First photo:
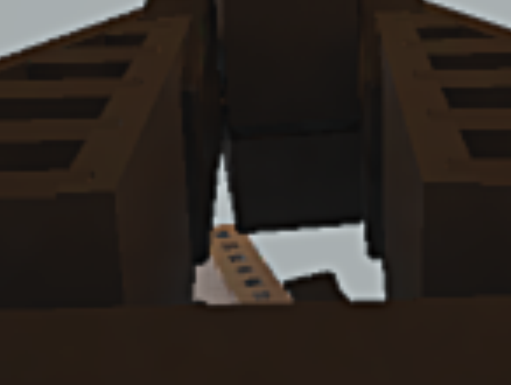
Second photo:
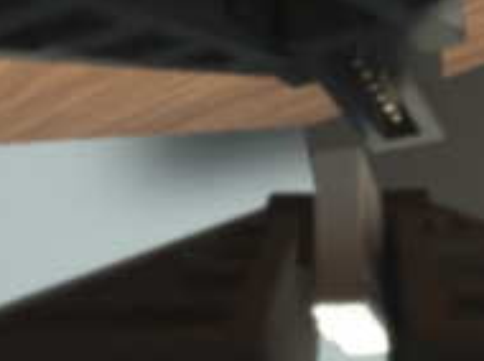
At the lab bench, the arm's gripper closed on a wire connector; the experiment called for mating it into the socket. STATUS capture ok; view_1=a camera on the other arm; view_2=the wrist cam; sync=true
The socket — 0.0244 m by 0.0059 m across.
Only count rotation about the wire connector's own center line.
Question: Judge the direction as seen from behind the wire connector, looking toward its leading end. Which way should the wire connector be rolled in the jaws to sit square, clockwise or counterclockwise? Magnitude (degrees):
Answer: Clockwise, 8°
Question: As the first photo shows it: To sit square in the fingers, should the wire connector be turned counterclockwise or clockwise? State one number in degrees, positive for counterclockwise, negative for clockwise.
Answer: 8
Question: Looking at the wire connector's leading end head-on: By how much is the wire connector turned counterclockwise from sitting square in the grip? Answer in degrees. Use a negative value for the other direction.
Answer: -8
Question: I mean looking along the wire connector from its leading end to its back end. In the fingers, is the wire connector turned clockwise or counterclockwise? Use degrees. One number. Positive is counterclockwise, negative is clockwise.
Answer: -8
